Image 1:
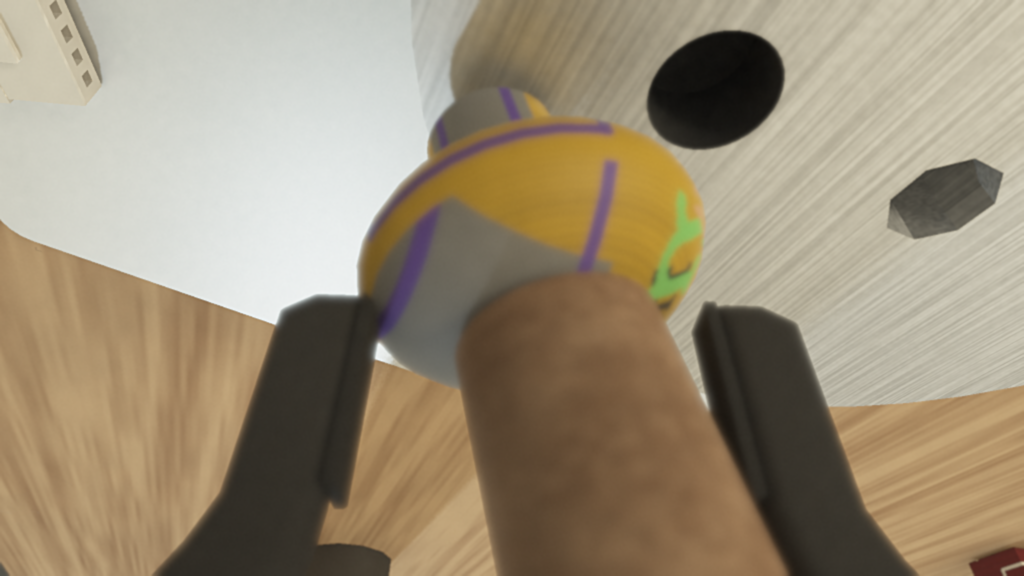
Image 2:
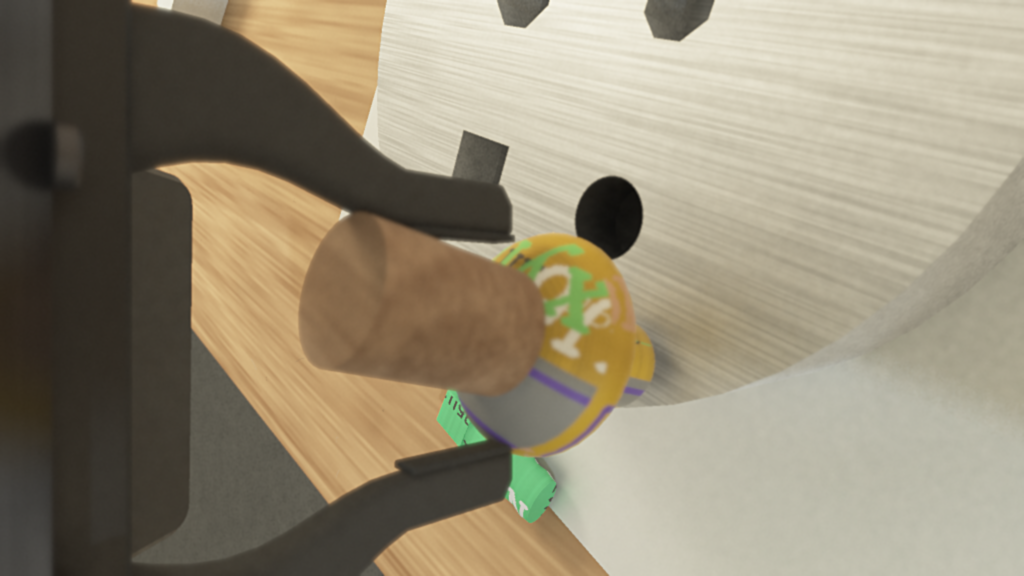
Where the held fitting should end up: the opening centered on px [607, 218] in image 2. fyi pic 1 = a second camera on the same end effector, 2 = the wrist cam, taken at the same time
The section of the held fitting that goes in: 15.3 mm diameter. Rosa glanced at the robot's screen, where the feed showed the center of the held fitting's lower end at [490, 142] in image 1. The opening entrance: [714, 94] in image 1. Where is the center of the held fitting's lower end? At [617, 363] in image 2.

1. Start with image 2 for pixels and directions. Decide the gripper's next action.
Swing the held fitting's back end 13° down in the image, pivoting on its tip. Move the held fitting 25.8 mm up in the image and 5.3 mm away from the camera. Then guide it straight in.
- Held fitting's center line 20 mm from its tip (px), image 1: [531, 264]
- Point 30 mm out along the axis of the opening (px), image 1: [786, 288]
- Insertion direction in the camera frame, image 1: [0.02, -0.76, 0.65]
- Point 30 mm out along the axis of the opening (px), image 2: [485, 201]
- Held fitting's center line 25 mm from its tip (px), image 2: [519, 337]
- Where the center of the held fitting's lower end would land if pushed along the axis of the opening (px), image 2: [630, 362]
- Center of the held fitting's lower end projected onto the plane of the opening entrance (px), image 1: [491, 124]
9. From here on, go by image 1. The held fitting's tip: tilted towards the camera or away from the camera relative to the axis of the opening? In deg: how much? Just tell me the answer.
4° towards
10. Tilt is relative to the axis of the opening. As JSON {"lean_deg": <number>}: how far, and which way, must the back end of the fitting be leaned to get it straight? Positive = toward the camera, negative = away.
{"lean_deg": 4}
